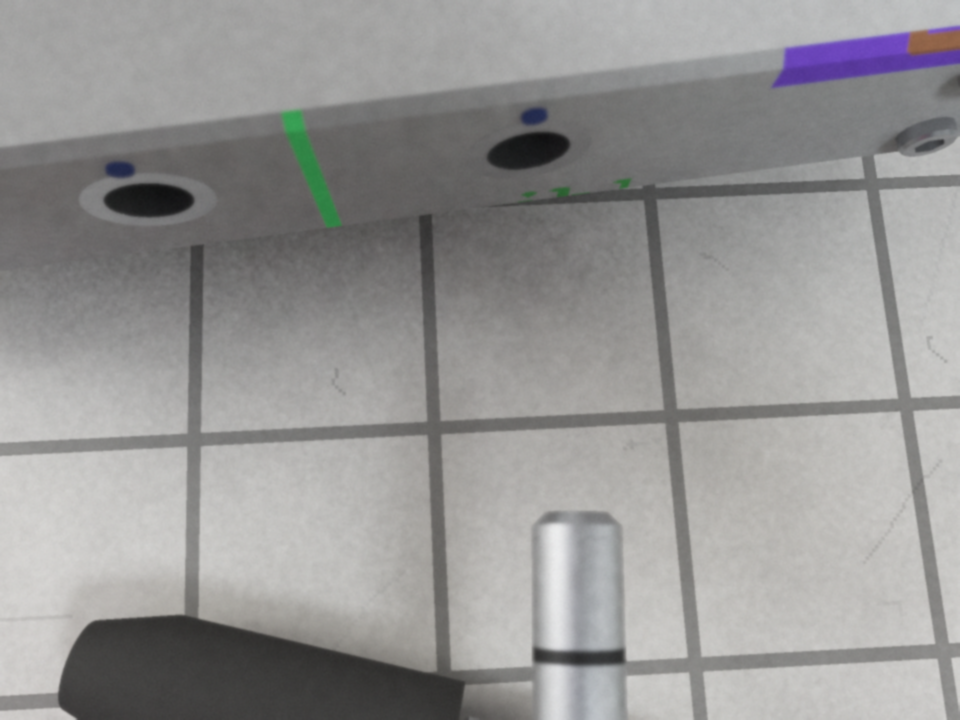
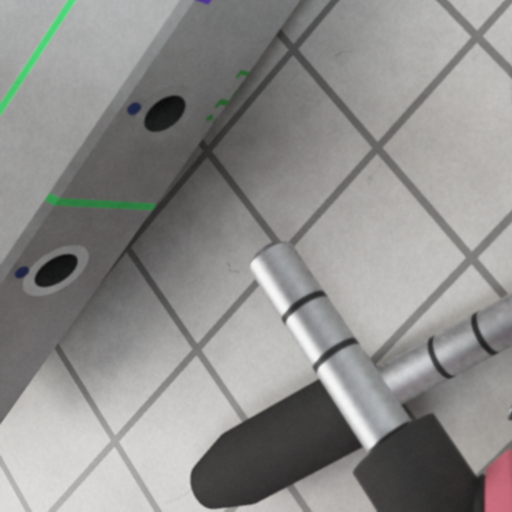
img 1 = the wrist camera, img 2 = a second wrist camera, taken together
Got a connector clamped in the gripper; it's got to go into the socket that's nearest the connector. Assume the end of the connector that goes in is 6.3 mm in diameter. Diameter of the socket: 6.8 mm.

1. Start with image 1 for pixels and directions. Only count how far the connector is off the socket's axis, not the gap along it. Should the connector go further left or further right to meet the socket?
right

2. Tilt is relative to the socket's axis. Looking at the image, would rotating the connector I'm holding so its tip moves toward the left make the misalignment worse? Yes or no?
No

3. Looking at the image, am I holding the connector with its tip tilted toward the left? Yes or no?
No

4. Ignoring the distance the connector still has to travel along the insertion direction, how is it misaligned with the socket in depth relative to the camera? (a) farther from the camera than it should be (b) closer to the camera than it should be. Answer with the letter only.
b

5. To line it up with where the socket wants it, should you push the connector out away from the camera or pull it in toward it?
Push out

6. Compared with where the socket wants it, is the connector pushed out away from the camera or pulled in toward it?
Pulled in

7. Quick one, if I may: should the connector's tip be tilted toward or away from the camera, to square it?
Toward

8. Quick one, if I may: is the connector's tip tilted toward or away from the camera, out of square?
Away

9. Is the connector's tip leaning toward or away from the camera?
It's leaning away from the camera.
